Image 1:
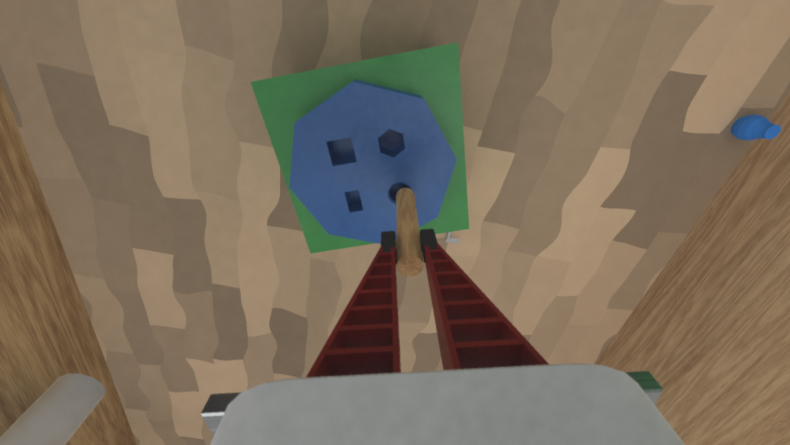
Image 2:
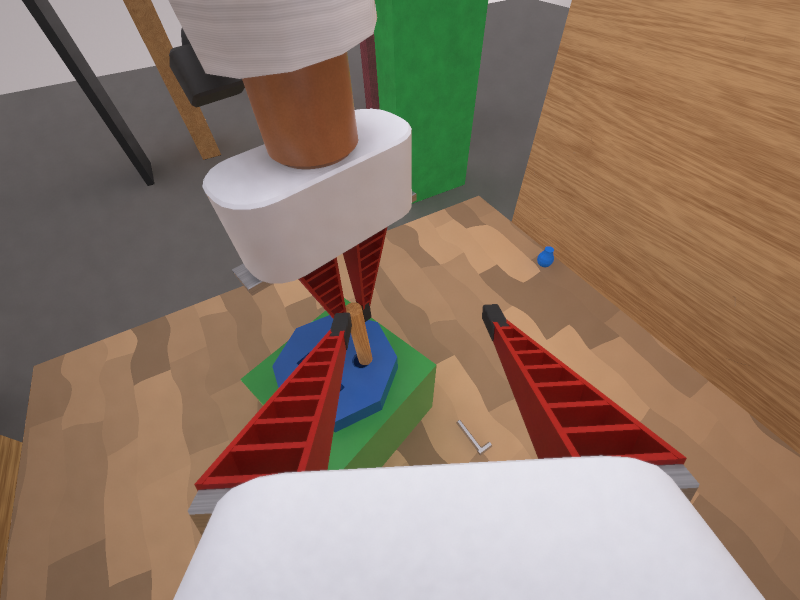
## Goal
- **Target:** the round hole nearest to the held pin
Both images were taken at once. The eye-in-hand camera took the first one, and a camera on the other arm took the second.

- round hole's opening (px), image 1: (400, 193)
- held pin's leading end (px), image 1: (405, 196)
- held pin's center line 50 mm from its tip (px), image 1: (407, 233)
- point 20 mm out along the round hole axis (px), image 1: (401, 205)
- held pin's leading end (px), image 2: (365, 358)
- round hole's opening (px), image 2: (361, 360)
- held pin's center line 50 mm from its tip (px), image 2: (358, 330)
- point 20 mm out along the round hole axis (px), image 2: (358, 349)
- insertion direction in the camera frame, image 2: [0.03, 0.63, 0.78]
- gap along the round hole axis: 0.4 mm
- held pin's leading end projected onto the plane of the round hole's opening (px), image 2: (365, 359)
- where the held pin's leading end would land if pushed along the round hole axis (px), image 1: (405, 195)
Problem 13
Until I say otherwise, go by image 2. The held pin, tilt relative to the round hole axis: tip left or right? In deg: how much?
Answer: right, 1°
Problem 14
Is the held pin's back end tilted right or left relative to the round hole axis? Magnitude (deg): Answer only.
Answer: left, 1°
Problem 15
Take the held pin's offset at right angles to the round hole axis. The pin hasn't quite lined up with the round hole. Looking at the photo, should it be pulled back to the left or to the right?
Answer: It should be pulled back to the left.
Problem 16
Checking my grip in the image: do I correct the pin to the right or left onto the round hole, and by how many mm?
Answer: Left, 4.1 mm
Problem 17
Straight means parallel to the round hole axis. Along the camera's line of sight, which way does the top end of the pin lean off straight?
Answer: Toward the camera
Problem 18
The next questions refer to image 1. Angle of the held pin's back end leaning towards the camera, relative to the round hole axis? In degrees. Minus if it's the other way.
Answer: -1
